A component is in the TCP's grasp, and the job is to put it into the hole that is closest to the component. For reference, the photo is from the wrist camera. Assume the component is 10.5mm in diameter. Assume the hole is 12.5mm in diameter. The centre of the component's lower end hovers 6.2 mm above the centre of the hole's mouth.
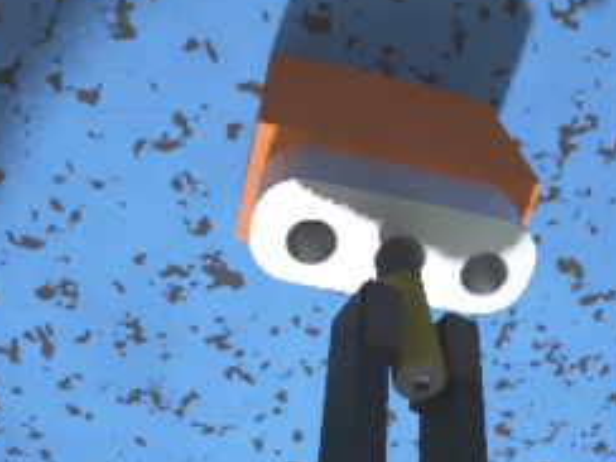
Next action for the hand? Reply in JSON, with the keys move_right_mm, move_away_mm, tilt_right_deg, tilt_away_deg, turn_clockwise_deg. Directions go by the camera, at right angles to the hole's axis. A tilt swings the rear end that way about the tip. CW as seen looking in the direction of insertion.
{"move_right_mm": 1.4, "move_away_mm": 3.8, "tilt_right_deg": 0, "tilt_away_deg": -1, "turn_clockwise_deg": 0}
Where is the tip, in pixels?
(395, 260)
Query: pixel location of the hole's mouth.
(400, 259)
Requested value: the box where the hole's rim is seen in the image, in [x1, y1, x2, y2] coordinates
[375, 237, 425, 280]
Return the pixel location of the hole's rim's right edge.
(425, 254)
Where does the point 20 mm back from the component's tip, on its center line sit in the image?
(405, 309)
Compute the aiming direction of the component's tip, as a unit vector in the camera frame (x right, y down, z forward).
[-0.08, -0.54, 0.84]
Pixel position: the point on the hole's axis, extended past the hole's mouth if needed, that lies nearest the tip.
(403, 272)
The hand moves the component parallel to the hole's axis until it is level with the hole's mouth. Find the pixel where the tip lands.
(392, 247)
